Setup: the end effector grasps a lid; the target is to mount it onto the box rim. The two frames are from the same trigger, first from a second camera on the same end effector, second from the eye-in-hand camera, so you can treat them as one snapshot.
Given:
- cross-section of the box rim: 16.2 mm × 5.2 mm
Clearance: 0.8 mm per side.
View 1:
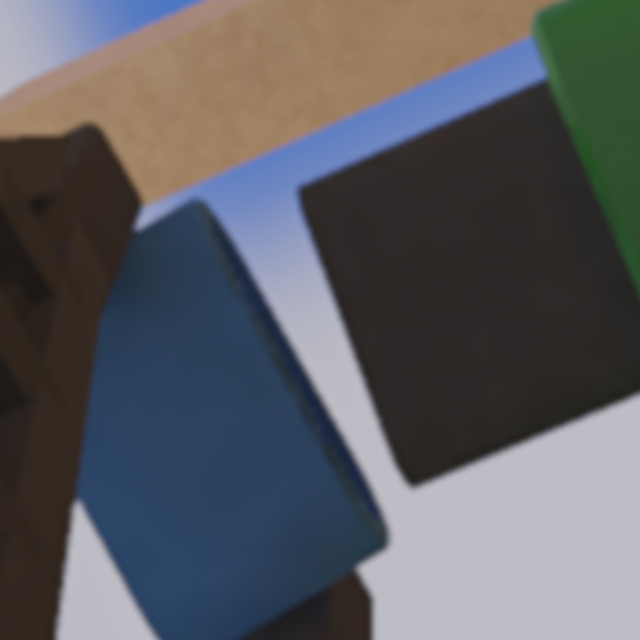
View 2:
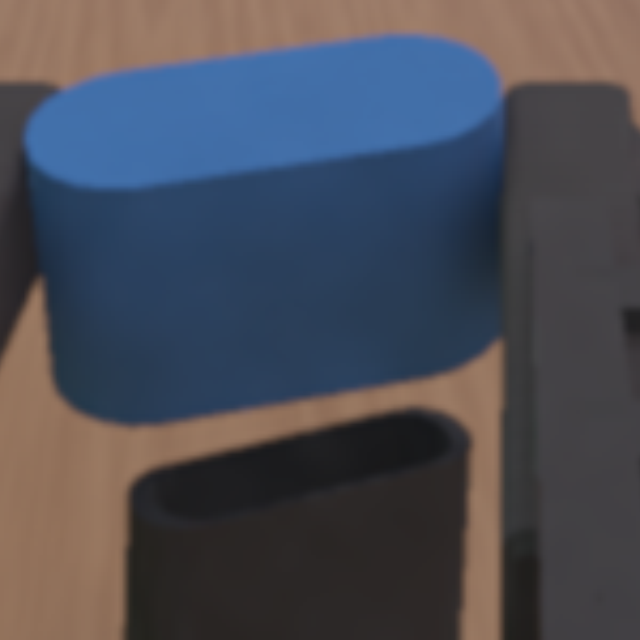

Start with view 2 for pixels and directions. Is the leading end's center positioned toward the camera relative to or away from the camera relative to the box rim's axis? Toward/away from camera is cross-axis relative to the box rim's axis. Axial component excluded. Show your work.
View 2: leading end at (282, 338), box rim at (305, 463)
View 1: leading end at (295, 367), box rim at (356, 333)
Let g be the gap along the axis, d the offset away from view 2's camera, and s the offset to the right in view 2
s ≈ -1.2 mm
In view 2 it looks 5.3 mm out along the axis: 0.86 g + 0.5 d = 5.3
In view 1 it looks 3.6 mm out along the axis: 0.98 g - 0.2 d + 0.06 s = 3.6
Solving: g = 4.4 mm, d = 3.1 mm
=> away

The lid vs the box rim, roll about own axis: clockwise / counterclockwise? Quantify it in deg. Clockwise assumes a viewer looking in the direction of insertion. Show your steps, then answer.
Across its leading end, its midline runs from (51, 377) to (502, 302)
Matched to the box rim, that would run from (63, 417) to (480, 267)
So it's rolled about 16° clockwise
=> clockwise, 16°

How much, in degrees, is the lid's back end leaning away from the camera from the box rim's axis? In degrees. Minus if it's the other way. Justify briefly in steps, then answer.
If it were straight, the lid would be seen about 63° from end-on
It's seen about 54° from end-on
Its back end leans 63 - 54 = 9° toward the camera, so its leading end points away from the camera
=> -9

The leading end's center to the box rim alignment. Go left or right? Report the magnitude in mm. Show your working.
Leading end at (282, 338), box rim at (305, 463)
Gap along the axis ≈ 4.4 mm
Pushed straight on, it lands at (278, 427)
Its miss has a component of 27.5 px left
Scale that way ≈ 22.18 px/mm
Offset = 27.5 / 22.18 = 1.2 mm
=> right, 1.2 mm

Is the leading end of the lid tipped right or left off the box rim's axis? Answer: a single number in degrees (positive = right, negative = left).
+5

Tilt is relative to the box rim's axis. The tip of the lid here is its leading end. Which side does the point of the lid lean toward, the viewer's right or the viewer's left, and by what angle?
The viewer's right, 5°

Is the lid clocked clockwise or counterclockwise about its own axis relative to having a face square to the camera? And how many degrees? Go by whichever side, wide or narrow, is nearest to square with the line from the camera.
counterclockwise, 6°

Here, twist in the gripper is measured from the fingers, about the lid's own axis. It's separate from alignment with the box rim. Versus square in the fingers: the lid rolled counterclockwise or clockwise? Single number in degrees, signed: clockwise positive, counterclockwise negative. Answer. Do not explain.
-14
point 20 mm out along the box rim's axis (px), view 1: (6, 483)
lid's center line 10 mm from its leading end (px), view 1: (129, 464)
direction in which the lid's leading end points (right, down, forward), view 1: [0.87, -0.50, 0.04]
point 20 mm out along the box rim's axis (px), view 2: (322, 34)
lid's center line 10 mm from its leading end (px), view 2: (270, 146)
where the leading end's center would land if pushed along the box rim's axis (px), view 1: (370, 335)

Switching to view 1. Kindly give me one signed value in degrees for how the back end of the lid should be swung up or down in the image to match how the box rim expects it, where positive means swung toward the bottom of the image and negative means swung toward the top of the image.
-7°

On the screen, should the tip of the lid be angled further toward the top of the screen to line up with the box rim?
No
